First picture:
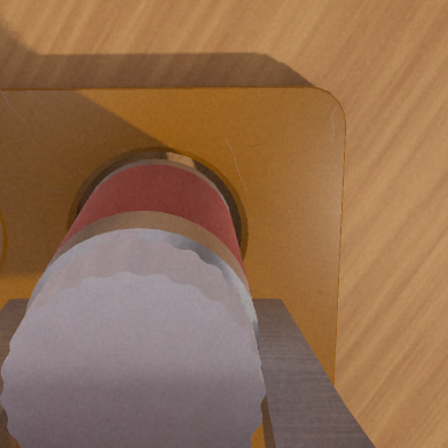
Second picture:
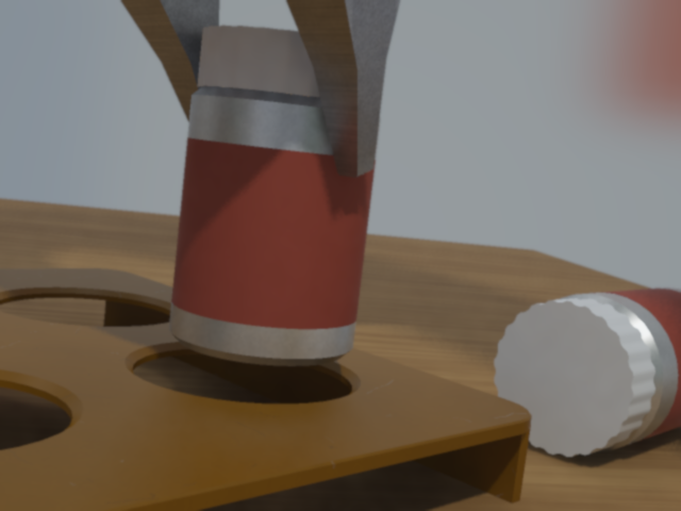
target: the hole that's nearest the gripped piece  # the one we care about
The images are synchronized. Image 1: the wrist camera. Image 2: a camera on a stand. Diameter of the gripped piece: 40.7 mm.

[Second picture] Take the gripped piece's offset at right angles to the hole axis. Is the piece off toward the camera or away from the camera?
away from the camera
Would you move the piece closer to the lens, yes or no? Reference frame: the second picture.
Yes
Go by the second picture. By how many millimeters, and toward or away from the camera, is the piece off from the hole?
2.2 mm away from the camera.
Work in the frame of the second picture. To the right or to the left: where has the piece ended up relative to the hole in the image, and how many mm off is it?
To the right, 3.0 mm
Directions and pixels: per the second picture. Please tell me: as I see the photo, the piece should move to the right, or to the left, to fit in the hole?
To the left
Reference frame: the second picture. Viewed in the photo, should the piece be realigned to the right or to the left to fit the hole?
Left
